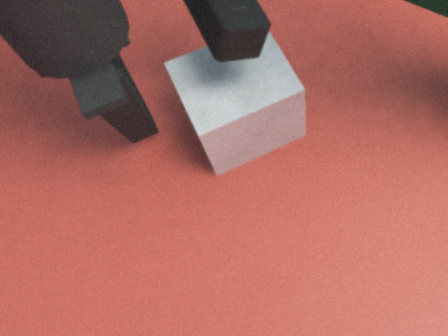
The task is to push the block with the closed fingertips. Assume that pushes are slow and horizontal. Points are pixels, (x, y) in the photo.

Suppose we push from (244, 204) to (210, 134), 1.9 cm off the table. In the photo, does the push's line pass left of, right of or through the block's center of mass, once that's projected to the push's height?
Left of it

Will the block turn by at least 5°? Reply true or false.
true
